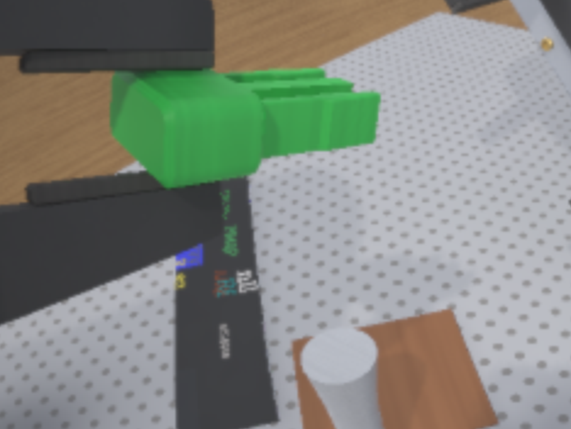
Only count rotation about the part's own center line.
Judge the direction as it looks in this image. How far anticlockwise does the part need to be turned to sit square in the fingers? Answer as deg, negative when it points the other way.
17.8

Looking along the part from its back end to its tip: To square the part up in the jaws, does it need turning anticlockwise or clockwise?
Anticlockwise

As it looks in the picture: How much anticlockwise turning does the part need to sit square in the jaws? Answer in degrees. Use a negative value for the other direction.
17.8

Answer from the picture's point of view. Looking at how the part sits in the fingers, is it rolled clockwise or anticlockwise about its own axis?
Clockwise
